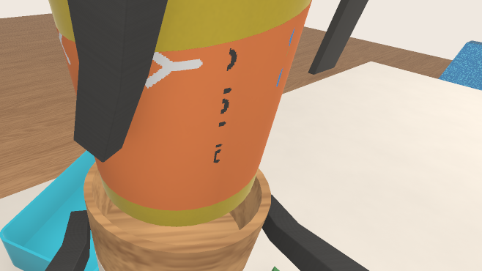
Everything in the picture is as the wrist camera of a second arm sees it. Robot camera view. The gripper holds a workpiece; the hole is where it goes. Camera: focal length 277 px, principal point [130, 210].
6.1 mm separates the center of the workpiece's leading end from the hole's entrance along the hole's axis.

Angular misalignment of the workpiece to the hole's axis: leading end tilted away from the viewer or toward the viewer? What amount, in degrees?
8° away
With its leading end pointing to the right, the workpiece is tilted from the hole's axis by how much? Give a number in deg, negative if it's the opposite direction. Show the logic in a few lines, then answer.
Leading end at [175, 168]
50 mm back along its center line: [175, 39]
If it were straight, that would be at [187, 30]
The difference has a component of 11.3 px to the left
At about 3.49 px/mm, that's 11.3 / 3.49 = 3.2 mm
Its tail end leans asin(3.2 / 50) = 4° that way, so its leading end points to the right
Answer: 4
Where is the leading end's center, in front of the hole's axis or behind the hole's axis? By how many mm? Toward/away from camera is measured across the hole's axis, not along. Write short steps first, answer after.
Leading end at [175, 168], hole at [174, 180]
Gap along the axis ≈ 6.1 mm
Pushed straight in, it lands at [174, 180]
Its miss has a component of 0.0 px toward the viewer
Scale that way ≈ 1.41 px/mm
Offset = 0.0 / 1.41 = 0.0 mm
Answer: 0.0 mm
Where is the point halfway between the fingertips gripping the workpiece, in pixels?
[170, 91]
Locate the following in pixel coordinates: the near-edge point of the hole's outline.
[168, 244]
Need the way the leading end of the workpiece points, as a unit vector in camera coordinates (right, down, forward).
[0.12, 0.62, 0.78]
